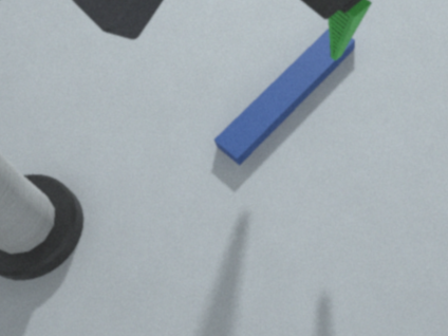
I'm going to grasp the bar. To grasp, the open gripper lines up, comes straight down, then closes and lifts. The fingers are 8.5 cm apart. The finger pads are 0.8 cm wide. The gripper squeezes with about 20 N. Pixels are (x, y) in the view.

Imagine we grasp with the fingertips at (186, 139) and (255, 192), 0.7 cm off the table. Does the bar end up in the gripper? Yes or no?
No
